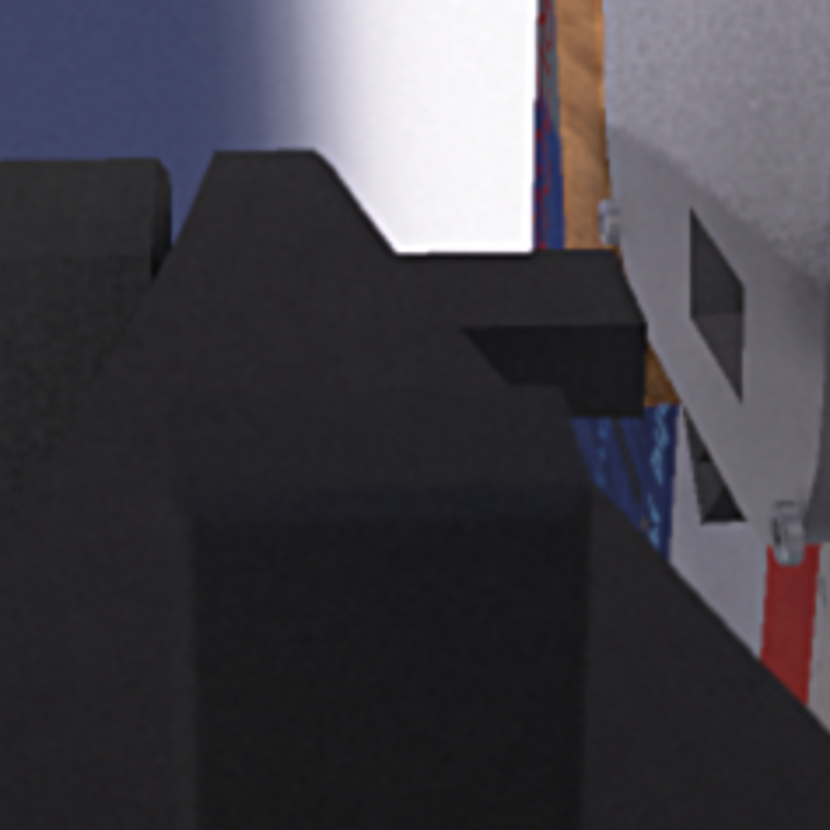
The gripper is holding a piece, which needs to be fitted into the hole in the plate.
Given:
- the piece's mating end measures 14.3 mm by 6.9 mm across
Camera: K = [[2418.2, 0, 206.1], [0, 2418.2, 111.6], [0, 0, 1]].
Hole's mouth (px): [715, 301]
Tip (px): [628, 330]
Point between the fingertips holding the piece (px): [266, 309]
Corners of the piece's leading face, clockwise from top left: [613, 248], [648, 323], [644, 418], [610, 336]
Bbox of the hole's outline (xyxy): [689, 205, 744, 405]
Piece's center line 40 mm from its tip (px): [60, 339]
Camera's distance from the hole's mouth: 17.9 cm
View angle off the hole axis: 77°
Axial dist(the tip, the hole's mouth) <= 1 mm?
No
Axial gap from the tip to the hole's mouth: 7.3 mm
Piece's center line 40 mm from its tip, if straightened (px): [61, 366]
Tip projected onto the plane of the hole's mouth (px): [730, 323]
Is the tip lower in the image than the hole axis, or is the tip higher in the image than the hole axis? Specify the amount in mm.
Lower, 1.6 mm
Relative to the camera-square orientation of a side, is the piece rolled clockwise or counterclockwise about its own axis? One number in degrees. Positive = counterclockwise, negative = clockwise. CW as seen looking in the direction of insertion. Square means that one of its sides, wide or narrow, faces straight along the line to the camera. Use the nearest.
-23
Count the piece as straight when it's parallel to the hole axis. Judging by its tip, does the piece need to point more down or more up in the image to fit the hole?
up
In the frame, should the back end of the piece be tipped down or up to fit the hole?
down
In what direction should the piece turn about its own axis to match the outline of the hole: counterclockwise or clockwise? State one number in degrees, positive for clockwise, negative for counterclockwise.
0
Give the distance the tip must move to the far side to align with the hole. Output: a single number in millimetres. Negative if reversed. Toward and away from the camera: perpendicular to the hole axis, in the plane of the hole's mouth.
4.3
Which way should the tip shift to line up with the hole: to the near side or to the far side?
Far side
